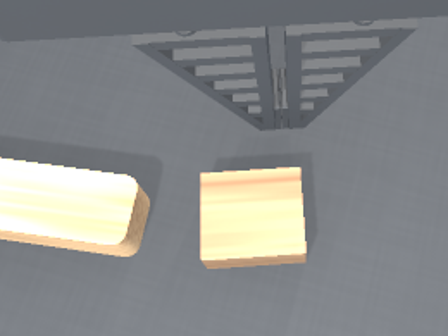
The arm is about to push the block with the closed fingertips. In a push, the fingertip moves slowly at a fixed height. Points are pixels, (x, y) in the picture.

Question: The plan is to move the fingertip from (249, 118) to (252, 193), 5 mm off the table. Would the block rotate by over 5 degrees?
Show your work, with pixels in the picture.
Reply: In the picture, it goes mostly down.
The center of mass is at (253, 218).
The push's line passes through the center of mass.
Pushing down, through the center of mass, slides it with almost no turn.
Answer: No.
